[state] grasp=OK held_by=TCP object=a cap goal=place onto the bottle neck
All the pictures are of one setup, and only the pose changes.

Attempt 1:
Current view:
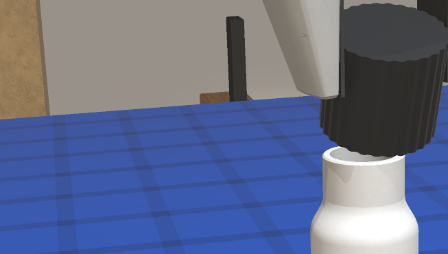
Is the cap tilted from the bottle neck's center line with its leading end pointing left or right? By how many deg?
left, 6°

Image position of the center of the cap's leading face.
x=376, y=123

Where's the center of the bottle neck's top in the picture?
x=363, y=153

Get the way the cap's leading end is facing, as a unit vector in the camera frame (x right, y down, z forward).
[-0.02, 0.81, 0.59]

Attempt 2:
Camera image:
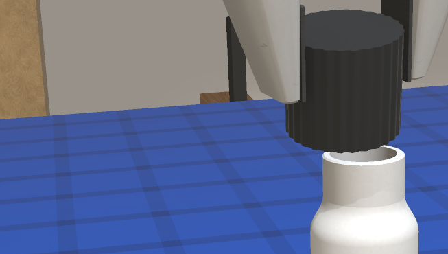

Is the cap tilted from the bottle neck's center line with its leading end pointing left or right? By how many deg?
left, 1°

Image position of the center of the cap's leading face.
x=342, y=127

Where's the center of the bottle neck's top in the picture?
x=363, y=153

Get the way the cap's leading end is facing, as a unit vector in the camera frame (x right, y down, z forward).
[0.04, 0.88, 0.47]

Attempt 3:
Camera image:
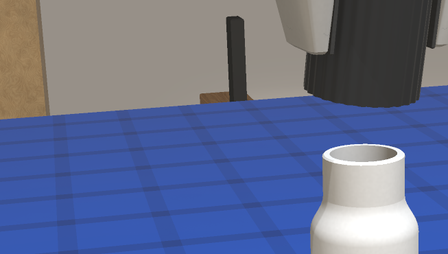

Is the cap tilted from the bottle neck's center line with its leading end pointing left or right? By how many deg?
left, 7°

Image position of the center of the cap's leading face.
x=361, y=91

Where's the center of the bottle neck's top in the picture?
x=363, y=153

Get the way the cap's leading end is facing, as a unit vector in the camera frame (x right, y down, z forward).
[-0.06, 0.94, 0.34]

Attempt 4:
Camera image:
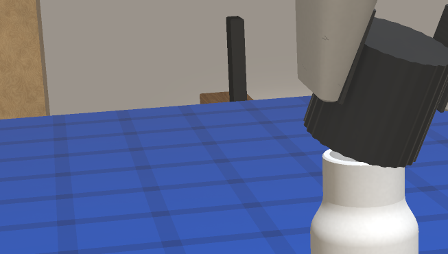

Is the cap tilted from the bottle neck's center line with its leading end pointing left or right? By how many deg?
left, 19°

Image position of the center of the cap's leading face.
x=360, y=138

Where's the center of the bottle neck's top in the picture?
x=363, y=153

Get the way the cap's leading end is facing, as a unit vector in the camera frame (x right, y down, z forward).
[-0.27, 0.87, 0.42]

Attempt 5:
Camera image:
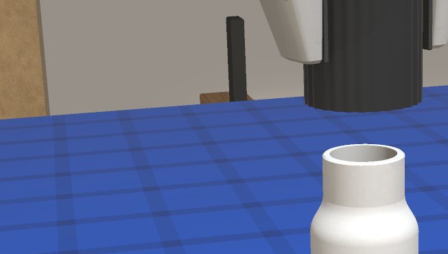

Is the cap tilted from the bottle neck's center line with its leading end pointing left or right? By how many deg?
0°

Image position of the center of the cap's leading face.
x=362, y=100

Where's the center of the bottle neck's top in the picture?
x=363, y=153

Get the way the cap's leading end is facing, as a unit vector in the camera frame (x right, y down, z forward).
[0.04, 0.97, 0.26]

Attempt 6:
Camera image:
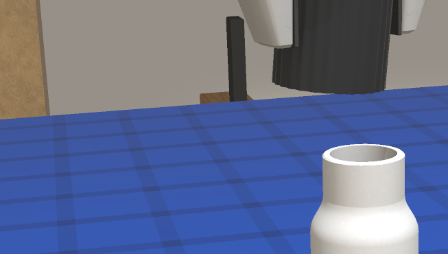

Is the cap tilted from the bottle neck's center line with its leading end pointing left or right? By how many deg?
left, 5°

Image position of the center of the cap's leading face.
x=328, y=84

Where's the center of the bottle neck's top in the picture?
x=363, y=153

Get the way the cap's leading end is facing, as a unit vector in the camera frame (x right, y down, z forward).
[-0.05, 0.97, 0.24]

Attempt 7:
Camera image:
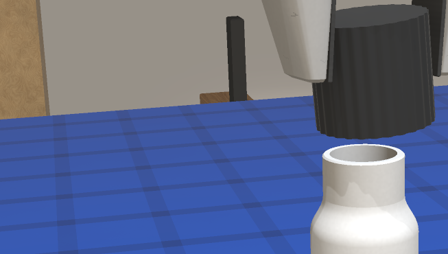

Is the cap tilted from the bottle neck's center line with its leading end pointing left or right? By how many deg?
right, 4°

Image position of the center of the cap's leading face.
x=375, y=122

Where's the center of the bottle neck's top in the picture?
x=363, y=153

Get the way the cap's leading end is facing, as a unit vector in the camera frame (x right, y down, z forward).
[0.12, 0.95, 0.30]

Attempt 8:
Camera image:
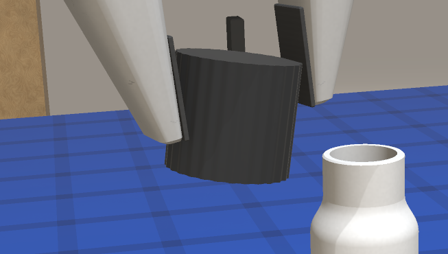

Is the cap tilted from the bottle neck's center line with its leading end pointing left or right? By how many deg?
left, 8°

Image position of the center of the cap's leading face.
x=226, y=169

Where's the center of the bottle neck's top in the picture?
x=363, y=153

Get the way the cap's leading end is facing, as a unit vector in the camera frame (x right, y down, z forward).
[-0.11, 0.97, 0.19]
